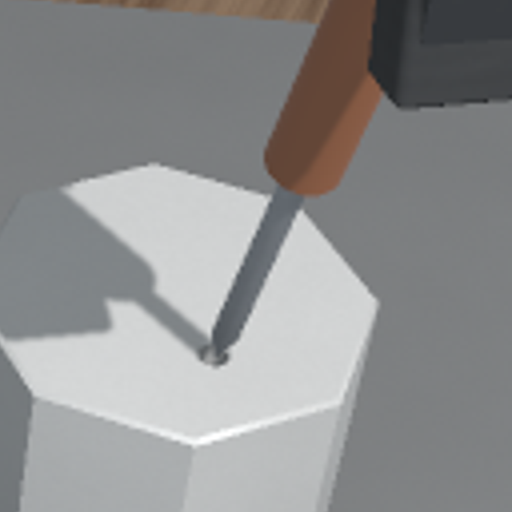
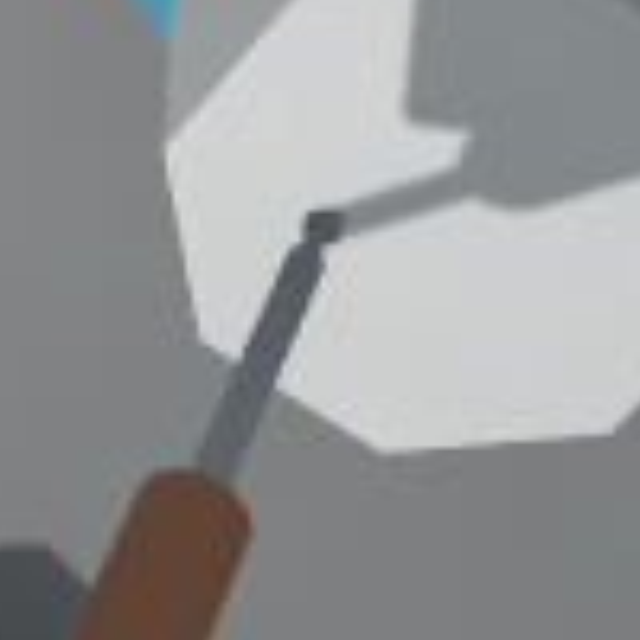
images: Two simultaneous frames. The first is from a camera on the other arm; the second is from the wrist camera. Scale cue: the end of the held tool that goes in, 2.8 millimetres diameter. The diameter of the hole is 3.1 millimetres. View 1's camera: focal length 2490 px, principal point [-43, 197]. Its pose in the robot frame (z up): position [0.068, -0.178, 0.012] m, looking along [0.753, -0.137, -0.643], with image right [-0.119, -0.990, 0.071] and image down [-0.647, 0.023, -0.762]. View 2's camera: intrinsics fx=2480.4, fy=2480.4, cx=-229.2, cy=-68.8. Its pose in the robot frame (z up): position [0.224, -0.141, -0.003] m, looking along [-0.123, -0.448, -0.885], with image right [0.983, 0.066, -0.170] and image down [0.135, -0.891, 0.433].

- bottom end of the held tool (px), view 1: [215, 355]
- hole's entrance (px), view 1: [213, 353]
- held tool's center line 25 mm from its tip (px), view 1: [280, 214]
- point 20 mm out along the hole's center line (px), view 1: [241, 204]
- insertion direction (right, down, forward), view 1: [-0.07, 0.76, 0.64]
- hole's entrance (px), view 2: [326, 229]
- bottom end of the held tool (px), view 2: [319, 231]
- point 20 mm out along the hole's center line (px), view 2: [335, 393]
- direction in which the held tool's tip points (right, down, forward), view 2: [0.41, -0.44, 0.80]
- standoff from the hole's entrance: 0.2 mm
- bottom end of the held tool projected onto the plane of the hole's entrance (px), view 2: [319, 229]
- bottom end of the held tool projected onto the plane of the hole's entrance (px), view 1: [215, 357]
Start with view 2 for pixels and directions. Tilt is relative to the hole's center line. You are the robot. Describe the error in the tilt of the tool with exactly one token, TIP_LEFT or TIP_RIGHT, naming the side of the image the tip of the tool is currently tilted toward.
TIP_RIGHT
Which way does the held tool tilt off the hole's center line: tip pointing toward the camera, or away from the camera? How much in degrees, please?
0°
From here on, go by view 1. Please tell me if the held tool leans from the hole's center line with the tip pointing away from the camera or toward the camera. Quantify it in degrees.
away, 13°
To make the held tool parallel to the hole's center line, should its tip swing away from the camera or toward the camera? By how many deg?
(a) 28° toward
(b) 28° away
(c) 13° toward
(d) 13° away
c
